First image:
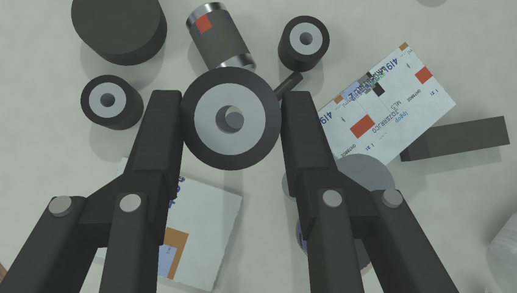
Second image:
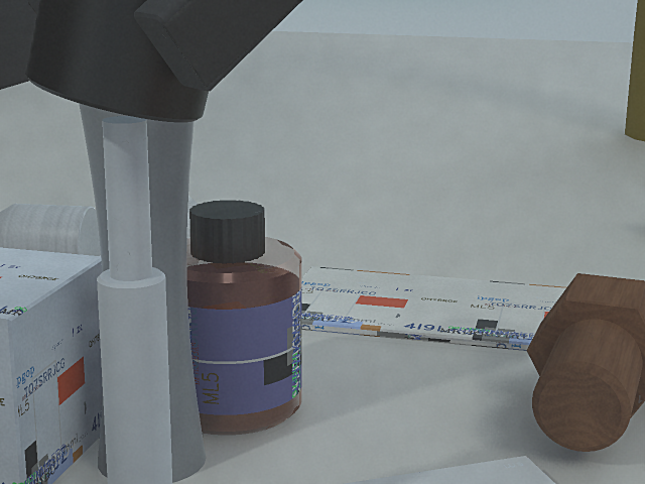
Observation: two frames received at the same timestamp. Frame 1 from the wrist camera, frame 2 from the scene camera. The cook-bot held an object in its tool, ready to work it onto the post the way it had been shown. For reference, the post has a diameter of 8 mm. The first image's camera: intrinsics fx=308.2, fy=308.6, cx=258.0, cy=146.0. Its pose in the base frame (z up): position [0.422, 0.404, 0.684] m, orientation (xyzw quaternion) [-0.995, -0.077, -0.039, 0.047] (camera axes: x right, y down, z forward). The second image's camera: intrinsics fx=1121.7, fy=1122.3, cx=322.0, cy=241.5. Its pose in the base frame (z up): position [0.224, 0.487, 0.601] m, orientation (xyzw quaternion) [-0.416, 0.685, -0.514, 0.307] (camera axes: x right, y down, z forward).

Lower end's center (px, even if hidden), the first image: (237, 116)
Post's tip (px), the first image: (234, 121)
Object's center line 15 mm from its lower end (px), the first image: (232, 118)
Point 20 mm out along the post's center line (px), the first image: (235, 111)
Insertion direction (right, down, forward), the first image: [-0.08, 0.09, 0.99]
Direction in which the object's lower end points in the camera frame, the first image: [0.04, -0.14, 0.99]
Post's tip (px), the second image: (124, 119)
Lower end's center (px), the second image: (115, 97)
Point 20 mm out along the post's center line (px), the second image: (119, 7)
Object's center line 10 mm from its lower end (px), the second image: (126, 43)
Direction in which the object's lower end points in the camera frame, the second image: [-0.26, 0.94, 0.24]
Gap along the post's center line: 4.0 mm
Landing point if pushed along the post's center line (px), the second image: (116, 119)
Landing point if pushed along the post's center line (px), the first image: (236, 118)

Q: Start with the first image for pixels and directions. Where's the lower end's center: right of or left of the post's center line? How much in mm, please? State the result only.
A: 0.9 mm right

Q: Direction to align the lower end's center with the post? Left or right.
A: Left

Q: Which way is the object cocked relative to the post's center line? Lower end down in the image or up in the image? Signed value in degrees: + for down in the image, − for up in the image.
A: -12.9

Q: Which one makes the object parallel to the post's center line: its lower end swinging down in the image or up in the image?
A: Down

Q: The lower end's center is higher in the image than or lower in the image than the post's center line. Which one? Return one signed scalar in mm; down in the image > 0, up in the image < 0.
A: -1.3

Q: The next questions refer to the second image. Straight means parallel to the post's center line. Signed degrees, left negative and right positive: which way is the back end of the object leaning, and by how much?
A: +14.7°

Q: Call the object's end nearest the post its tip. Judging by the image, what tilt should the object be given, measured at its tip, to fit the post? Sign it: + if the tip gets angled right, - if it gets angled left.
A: 14.7°
